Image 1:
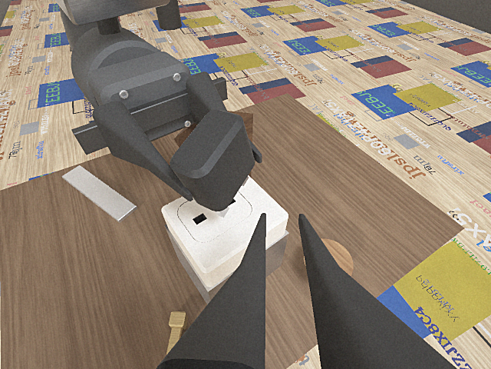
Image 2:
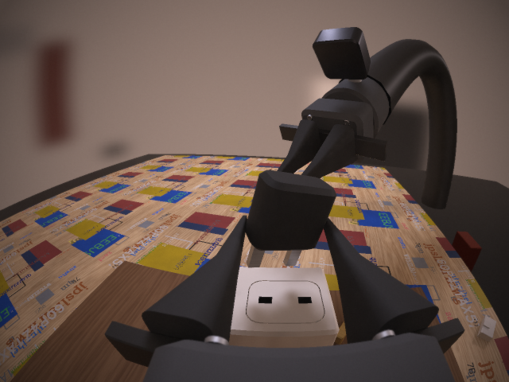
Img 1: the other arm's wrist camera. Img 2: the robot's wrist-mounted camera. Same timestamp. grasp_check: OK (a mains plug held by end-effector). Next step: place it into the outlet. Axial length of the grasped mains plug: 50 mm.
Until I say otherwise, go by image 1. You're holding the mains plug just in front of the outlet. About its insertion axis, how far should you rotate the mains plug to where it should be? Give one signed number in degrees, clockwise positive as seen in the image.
+22°
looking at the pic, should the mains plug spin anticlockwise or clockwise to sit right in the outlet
clockwise
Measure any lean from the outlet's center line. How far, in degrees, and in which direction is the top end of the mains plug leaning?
13° to the left
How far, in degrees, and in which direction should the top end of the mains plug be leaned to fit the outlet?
13° to the right
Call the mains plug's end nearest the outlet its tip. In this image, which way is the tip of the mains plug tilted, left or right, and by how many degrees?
Right, 13 degrees
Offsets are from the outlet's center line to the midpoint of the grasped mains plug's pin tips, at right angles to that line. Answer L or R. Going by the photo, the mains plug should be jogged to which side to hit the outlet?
L
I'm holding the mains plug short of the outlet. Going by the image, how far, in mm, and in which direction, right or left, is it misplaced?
12.1 mm, right
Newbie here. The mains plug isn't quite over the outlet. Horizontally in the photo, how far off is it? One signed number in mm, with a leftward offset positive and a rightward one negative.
-12.1 mm
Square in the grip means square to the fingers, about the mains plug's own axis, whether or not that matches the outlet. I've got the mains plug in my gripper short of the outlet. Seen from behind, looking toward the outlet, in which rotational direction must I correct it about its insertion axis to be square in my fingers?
Clockwise
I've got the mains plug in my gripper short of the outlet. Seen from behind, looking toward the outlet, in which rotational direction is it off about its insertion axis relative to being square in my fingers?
Counter-clockwise
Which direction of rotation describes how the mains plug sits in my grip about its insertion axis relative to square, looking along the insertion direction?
Counterclockwise
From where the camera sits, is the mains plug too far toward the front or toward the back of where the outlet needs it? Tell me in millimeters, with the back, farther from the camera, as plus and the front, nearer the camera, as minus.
-4.6 mm
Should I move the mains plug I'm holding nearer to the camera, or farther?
I should move it farther.
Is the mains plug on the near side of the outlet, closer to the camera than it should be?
Yes
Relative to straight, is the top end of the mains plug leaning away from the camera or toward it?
It leans 7 degrees toward the camera.
